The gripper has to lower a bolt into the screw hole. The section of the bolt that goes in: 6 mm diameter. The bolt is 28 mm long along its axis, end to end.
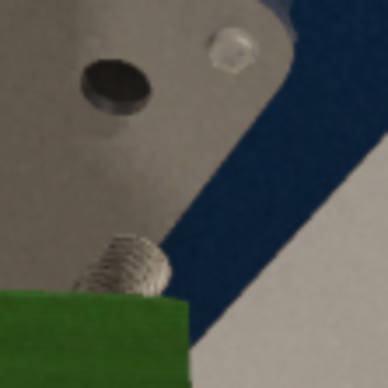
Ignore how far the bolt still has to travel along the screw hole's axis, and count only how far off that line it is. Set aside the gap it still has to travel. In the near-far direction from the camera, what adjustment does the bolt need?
Move it farther from the camera.

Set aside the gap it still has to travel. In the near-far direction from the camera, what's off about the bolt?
It's too near the camera.

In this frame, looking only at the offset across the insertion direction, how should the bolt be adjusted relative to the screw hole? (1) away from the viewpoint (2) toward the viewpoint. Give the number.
1

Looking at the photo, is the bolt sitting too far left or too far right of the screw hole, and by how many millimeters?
Too far right, 6.6 mm

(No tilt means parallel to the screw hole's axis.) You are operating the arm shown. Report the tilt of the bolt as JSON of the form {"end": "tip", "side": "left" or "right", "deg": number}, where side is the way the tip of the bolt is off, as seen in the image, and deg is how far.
{"end": "tip", "side": "right", "deg": 16}

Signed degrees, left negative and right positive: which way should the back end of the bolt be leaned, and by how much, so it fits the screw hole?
+16°
